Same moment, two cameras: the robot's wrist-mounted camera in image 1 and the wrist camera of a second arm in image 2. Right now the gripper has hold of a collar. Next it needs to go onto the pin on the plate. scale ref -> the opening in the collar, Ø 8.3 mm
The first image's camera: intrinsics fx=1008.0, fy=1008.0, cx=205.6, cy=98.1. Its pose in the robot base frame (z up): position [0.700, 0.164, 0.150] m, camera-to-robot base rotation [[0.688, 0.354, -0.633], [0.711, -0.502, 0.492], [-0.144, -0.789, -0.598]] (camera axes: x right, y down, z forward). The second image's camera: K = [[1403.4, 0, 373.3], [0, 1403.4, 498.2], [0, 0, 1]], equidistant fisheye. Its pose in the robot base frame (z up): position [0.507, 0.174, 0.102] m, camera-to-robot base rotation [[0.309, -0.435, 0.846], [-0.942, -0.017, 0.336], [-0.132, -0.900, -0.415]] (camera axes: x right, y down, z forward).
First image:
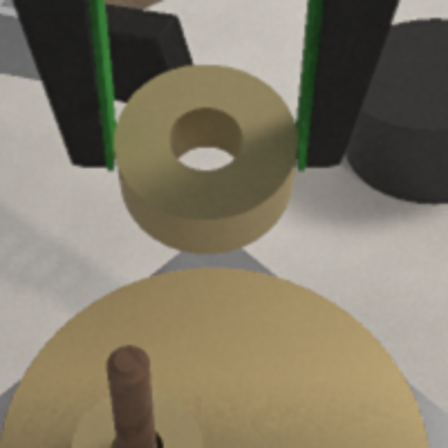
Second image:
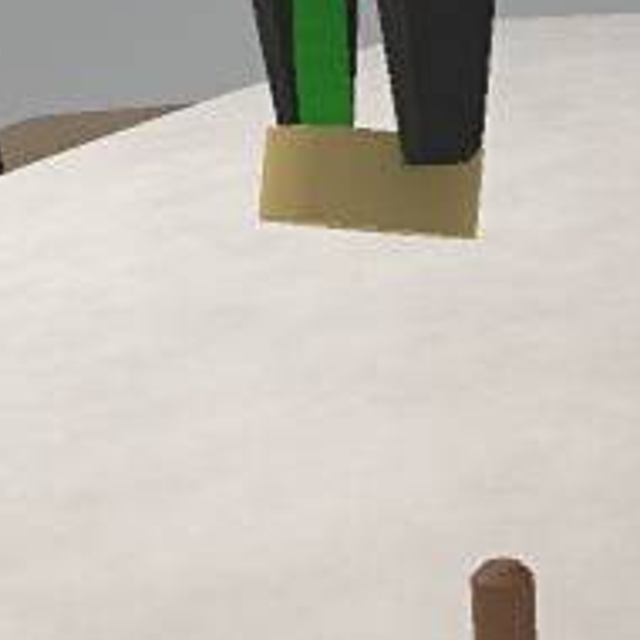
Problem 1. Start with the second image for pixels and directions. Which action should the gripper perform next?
Swing the collar's rear end 9 degrees left and 4 degrees towards the camera, pivoting on its leading end. Shift the collar 10.8 mm right and 6.5 mm towards the camera. Then guide it straight on.
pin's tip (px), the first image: (127, 360)
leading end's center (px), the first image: (206, 176)
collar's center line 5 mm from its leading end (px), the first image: (206, 154)
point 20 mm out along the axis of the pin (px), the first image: (118, 276)
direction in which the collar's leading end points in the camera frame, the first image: [0.01, 0.57, 0.82]
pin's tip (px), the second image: (501, 563)
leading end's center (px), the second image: (367, 229)
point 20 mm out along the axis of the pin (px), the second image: (491, 350)
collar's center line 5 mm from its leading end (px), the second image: (371, 177)
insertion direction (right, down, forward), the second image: [0.07, 0.97, 0.23]
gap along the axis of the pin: 31.3 mm
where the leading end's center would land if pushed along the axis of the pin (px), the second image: (388, 550)
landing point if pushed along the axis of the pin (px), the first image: (206, 319)
